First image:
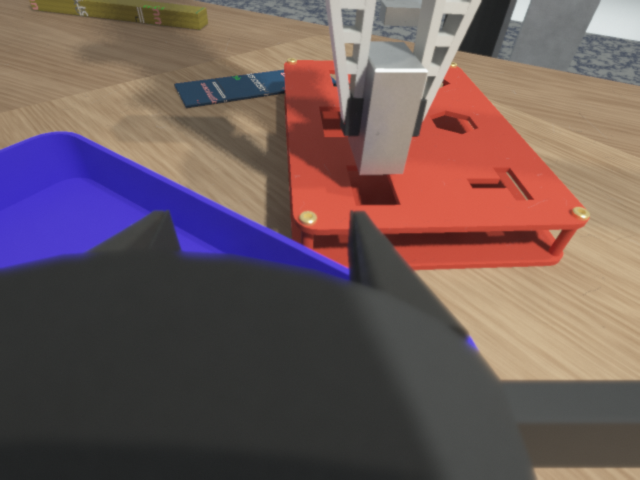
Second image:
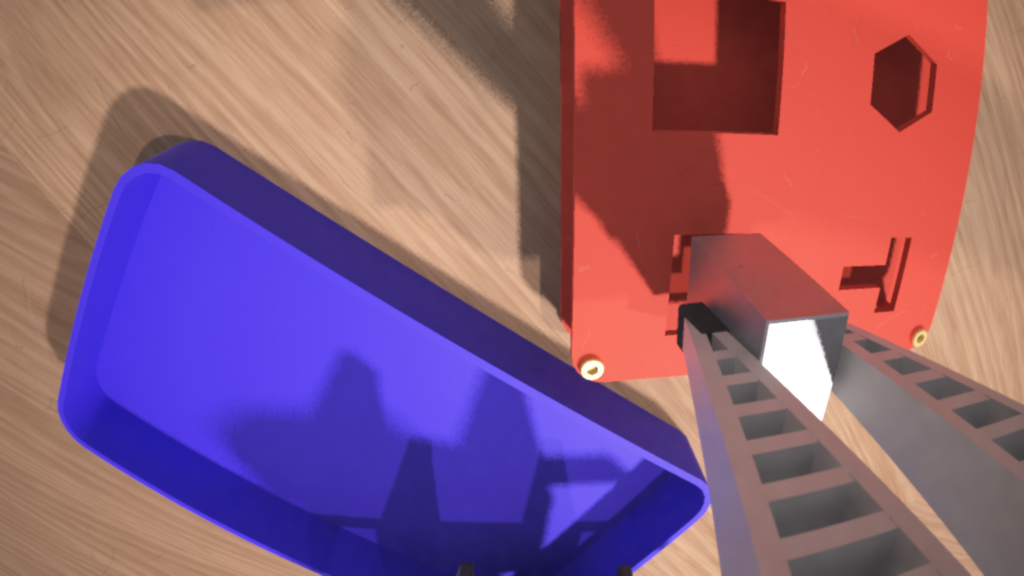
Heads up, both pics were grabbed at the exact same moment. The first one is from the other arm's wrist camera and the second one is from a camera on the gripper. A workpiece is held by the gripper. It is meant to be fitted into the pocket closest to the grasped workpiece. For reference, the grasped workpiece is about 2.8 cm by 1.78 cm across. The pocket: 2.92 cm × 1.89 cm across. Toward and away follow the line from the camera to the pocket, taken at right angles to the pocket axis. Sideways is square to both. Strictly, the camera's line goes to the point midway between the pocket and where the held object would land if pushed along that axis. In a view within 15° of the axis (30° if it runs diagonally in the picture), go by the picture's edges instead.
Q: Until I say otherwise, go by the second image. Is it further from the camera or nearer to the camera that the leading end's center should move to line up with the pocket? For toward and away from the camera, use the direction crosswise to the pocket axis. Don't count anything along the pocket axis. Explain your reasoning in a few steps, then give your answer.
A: The second image: leading end at (720, 287), pocket at (703, 285)
The first image: leading end at (373, 156), pocket at (372, 184)
Let g be the gap along the axis, d the offset away from the second image's camera, and s the offset to the right in the second image
s ≈ 3.2 mm
In the second image it looks 3.0 mm out along the axis: 0.55 g + 0.84 d - 0.02 s = 3.0
In the first image it looks 11.8 mm out along the axis: 0.82 g - 0.3 d + 0.49 s = 11.8
Solving: g = 11.1 mm, d = -3.6 mm
Answer: Further

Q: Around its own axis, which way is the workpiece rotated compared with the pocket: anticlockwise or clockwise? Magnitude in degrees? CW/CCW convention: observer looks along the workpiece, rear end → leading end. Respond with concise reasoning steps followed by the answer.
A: Across its leading end, its midline runs from (688, 290) to (751, 285)
Matched to the pocket, that would run from (688, 289) to (751, 285)
So it's rolled about 2° anticlockwise
Answer: Anticlockwise, 2°

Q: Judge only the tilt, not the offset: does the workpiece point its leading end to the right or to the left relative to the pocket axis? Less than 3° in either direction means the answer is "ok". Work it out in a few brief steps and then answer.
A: Leading end at (720, 287)
30 mm back along its center line: (772, 351)
If it were straight, that would be at (772, 351)
The difference has a component of 0.0 px to the right
At about 4.89 px/mm, that's 0.0 / 4.89 = 0.0 mm
Its rear end leans asin(0.0 / 30) = 0° that way
Answer: ok

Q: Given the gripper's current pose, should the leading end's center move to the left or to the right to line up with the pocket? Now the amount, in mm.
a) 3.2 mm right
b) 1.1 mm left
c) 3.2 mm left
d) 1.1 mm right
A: c

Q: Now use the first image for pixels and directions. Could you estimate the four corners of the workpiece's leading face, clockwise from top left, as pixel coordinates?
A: (348, 140), (385, 139), (401, 174), (360, 175)

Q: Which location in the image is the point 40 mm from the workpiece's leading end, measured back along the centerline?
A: (390, 58)

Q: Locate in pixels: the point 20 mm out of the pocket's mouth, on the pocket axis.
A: (379, 143)

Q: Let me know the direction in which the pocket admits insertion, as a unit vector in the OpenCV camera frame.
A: [-0.05, 0.72, 0.69]

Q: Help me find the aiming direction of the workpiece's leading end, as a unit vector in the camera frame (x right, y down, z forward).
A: [-0.05, 0.72, 0.69]

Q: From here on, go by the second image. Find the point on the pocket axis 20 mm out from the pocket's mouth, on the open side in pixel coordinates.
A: (731, 322)

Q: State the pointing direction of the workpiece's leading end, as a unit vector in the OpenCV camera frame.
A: [-0.05, -0.43, 0.90]

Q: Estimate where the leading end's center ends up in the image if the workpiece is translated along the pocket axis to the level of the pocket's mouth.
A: (705, 269)

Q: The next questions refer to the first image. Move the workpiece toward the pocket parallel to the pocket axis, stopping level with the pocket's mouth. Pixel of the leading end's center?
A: (370, 177)

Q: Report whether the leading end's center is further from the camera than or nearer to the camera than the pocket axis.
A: Further

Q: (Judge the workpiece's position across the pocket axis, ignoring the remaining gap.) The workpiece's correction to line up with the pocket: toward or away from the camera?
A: Toward

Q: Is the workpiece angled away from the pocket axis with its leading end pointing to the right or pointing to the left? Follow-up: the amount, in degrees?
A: 0°
